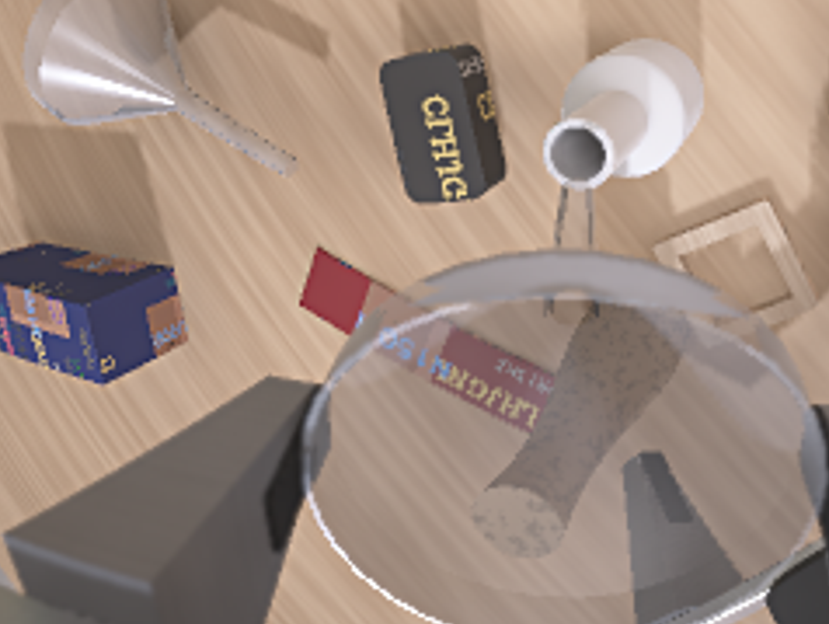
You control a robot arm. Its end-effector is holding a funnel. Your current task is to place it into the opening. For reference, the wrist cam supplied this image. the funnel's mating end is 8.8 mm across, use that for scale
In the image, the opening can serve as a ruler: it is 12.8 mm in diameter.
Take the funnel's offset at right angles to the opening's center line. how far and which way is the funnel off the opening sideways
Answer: 3.7 mm right
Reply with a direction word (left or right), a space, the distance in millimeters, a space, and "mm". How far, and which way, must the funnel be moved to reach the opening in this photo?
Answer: left 3.7 mm
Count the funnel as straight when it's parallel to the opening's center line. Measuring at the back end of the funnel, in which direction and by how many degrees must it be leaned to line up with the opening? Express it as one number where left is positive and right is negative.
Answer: +15.8°
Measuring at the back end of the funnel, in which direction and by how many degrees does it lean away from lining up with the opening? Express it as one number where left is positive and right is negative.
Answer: -15.8°
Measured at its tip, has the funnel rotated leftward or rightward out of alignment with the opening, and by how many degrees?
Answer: Leftward, 15.8°
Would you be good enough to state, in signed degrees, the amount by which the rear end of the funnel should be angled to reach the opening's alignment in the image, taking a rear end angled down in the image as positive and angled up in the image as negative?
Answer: -6.8°
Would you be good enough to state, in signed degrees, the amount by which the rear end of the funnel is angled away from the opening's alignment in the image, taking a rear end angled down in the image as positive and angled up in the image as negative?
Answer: +6.8°
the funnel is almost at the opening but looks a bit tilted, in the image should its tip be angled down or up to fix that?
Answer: its tip should be angled down.
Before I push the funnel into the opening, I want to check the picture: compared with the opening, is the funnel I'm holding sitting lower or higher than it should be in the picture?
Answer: lower
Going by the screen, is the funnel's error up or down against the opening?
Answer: The error is down on the screen.
